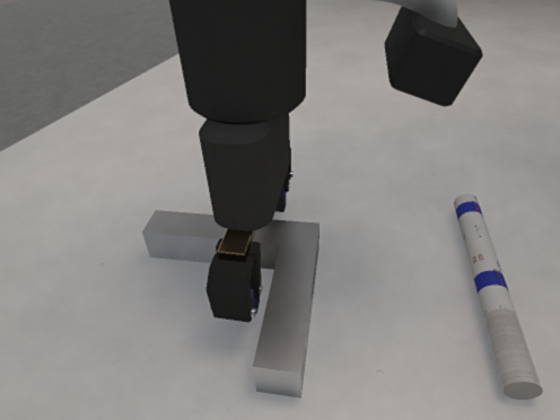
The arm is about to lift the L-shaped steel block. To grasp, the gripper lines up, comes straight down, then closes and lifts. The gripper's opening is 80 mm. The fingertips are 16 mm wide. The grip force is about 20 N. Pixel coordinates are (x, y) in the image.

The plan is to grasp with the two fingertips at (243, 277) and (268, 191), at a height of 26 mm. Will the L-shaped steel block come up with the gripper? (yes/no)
no
